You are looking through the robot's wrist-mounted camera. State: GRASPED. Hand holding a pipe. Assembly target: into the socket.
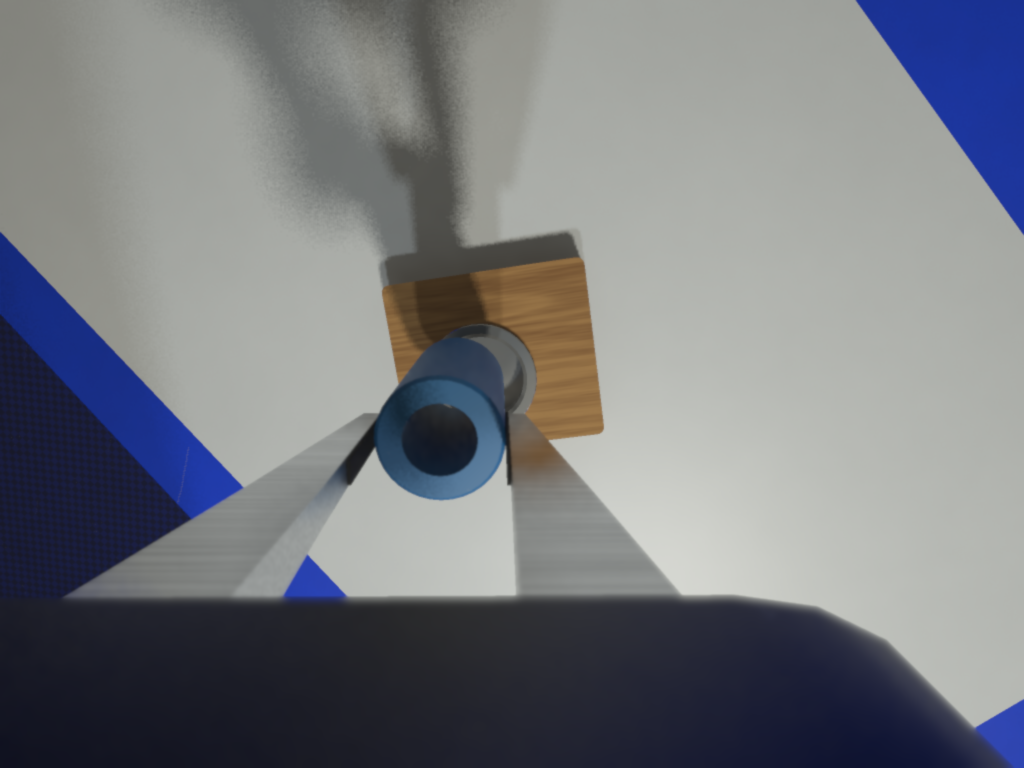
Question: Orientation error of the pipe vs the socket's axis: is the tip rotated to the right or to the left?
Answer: Left
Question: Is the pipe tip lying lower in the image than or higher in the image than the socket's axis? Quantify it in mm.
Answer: Higher, 4.2 mm
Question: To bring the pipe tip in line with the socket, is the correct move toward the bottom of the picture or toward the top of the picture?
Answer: Down
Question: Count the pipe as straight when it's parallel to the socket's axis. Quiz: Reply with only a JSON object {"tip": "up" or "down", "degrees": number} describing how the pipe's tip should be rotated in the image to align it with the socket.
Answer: {"tip": "down", "degrees": 2}
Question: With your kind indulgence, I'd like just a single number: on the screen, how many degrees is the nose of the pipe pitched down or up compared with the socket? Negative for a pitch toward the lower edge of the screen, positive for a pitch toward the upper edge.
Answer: +2°
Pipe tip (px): (457, 383)
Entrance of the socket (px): (480, 380)
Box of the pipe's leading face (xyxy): [411, 337, 503, 427]
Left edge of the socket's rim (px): (438, 379)
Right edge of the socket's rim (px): (523, 380)
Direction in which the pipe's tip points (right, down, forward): [-0.02, -0.22, 0.97]
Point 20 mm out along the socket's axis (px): (474, 389)
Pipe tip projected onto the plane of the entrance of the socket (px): (468, 370)
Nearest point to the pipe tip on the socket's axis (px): (471, 394)
